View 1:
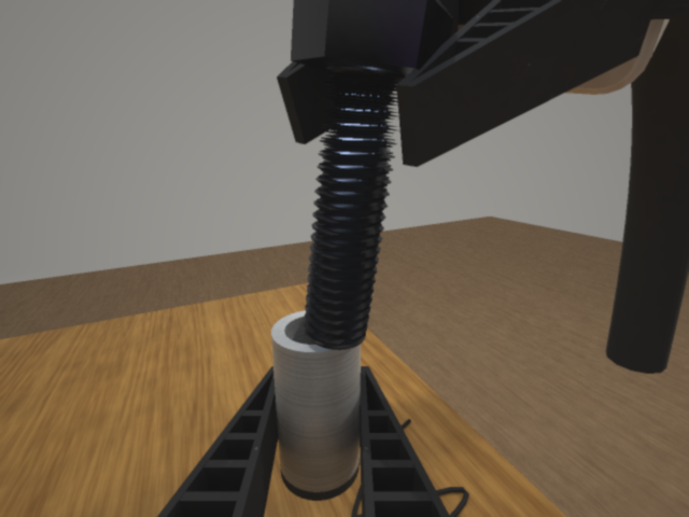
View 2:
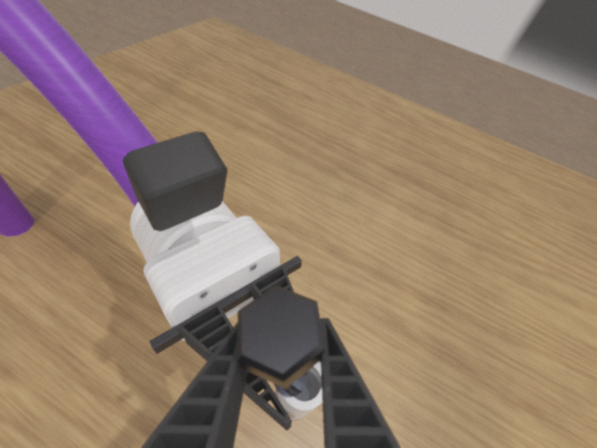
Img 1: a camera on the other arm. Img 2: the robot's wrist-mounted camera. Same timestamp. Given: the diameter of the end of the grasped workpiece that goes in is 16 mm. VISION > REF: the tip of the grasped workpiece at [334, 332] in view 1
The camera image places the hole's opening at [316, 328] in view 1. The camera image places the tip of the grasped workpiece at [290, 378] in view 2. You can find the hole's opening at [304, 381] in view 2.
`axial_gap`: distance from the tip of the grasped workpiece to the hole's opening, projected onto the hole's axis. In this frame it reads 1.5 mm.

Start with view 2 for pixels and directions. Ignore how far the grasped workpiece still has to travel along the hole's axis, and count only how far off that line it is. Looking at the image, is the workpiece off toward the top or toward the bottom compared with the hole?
It's off toward the top of the image.

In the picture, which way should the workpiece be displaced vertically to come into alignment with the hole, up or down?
Down

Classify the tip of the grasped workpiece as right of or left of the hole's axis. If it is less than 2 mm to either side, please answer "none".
Left

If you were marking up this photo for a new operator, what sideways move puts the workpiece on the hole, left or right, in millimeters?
Right, 7 mm

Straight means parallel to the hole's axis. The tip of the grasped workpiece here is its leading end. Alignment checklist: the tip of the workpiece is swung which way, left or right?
right
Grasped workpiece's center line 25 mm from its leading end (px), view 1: [346, 236]
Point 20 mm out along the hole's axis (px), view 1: [314, 254]
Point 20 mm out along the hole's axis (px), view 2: [310, 371]
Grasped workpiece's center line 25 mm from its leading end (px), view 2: [287, 365]
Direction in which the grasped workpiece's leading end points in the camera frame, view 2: [0.02, 0.61, 0.79]
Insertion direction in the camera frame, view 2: [-0.13, 0.61, 0.79]
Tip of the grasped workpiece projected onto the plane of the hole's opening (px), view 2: [290, 379]
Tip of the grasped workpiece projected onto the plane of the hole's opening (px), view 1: [335, 337]
